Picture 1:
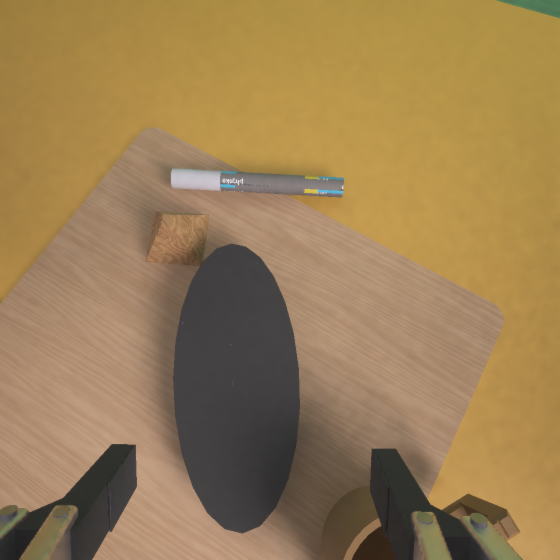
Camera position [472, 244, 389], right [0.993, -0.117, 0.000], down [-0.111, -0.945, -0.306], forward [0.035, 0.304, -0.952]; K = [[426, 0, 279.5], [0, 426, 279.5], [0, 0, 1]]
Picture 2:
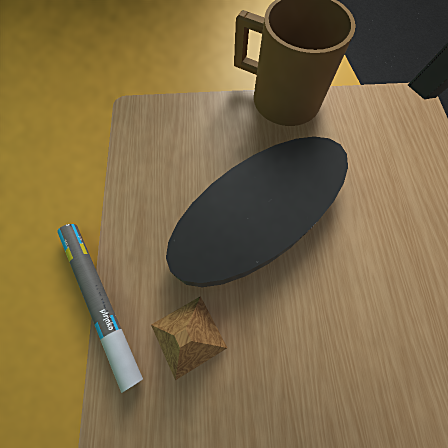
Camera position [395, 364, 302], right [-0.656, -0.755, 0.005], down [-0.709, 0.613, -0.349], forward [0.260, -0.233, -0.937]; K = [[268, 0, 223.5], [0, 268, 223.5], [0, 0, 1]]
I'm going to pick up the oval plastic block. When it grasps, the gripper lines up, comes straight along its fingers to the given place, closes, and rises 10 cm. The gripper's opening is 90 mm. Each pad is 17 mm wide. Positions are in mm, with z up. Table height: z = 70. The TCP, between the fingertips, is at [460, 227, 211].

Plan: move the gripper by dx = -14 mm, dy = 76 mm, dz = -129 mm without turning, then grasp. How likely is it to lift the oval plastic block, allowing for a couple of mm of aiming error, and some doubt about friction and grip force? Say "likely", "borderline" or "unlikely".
borderline
